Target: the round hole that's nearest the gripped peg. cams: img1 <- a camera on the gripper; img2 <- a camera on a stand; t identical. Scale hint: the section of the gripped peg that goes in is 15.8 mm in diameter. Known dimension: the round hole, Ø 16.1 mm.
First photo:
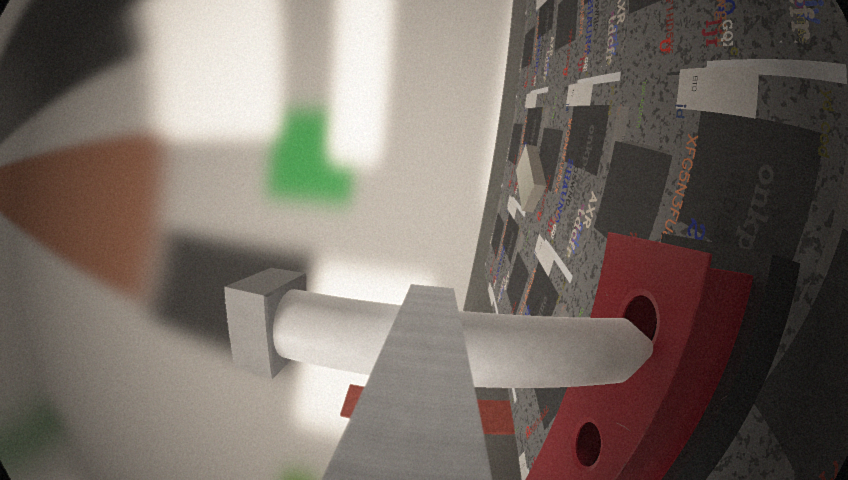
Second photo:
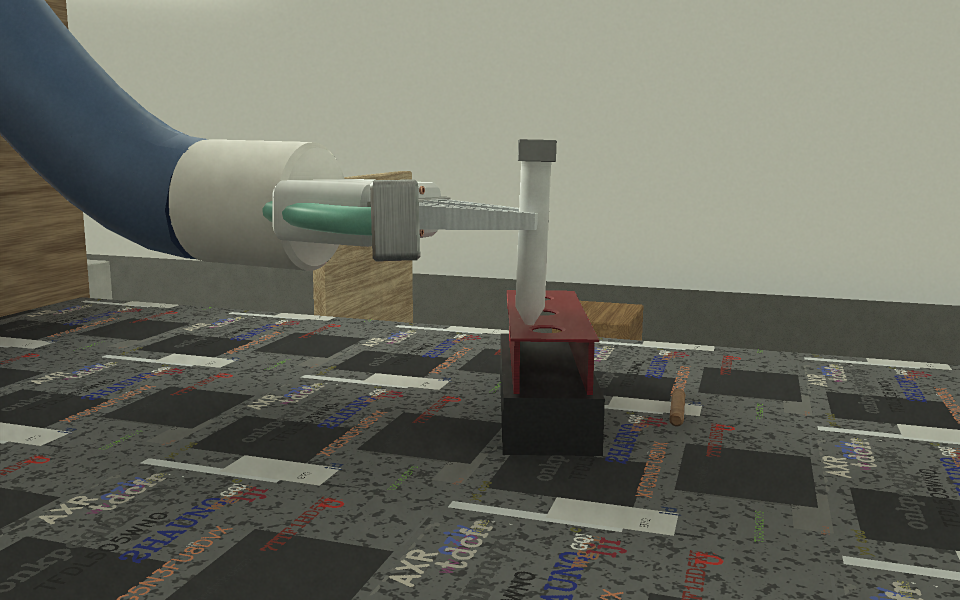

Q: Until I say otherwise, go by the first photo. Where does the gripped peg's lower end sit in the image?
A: (647, 348)
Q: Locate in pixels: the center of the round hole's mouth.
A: (636, 323)
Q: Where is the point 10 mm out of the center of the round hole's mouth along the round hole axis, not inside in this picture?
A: (609, 323)
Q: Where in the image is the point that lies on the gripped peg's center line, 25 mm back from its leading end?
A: (564, 352)
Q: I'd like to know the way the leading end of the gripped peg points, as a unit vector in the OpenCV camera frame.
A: [0.99, 0.10, -0.05]
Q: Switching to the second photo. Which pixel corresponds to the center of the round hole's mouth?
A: (547, 328)
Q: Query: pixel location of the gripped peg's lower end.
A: (529, 324)
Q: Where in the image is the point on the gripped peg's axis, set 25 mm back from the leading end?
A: (531, 278)
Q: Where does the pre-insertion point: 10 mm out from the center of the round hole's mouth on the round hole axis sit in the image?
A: (547, 310)
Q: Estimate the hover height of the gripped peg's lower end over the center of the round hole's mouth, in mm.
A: 1.9
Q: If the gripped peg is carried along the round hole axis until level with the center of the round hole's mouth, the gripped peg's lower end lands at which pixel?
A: (529, 327)
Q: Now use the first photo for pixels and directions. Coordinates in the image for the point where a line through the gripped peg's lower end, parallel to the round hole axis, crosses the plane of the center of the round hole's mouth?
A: (651, 348)
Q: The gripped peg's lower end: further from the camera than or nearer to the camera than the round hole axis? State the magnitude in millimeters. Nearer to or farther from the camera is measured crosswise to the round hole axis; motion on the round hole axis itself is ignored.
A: 7.3 mm nearer
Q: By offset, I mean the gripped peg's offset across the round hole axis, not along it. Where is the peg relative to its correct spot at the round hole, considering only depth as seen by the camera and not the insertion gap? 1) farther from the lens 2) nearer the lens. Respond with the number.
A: 2
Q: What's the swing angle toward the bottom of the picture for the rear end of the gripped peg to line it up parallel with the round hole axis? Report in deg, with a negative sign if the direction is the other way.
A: -1
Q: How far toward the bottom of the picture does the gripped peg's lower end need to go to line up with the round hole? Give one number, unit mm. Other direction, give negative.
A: -6.7
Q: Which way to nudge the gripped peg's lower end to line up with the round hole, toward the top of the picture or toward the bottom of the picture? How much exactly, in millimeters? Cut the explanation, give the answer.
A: 6.7 mm up
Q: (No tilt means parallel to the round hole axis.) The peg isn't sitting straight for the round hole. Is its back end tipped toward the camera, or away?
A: Away
